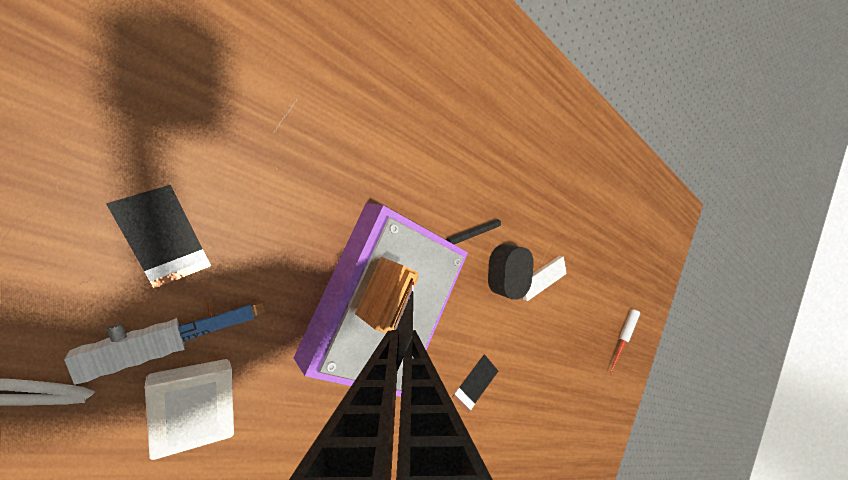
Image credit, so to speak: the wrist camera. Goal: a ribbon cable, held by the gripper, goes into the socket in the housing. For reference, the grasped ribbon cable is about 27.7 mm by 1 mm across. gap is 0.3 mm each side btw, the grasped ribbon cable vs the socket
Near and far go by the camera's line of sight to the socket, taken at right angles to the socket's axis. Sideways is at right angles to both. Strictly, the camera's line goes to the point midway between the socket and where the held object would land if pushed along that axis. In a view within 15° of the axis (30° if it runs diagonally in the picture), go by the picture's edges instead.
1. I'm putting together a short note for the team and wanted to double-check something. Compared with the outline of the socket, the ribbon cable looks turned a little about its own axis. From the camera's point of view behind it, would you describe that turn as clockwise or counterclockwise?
Counterclockwise
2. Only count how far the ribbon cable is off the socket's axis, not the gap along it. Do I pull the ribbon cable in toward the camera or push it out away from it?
Push it out away from the camera, 3 mm.
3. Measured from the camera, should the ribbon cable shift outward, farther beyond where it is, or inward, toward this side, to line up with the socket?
Outward
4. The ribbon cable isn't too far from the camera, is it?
No, it isn't.
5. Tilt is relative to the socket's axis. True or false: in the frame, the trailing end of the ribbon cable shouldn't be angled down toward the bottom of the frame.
True
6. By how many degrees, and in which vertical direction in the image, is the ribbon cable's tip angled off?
27° up
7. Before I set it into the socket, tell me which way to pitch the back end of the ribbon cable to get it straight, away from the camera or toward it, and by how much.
Away from the camera by 20°
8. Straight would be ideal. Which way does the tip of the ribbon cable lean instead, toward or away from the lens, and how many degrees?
Away from the lens, 20°
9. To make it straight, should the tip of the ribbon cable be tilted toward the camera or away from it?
The tip should be tilted 20° toward the camera.
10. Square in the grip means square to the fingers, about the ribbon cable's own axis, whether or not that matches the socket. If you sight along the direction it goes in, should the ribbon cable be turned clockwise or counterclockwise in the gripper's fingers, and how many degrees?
Counterclockwise, 20 degrees
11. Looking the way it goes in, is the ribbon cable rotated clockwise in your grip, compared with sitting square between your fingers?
Yes
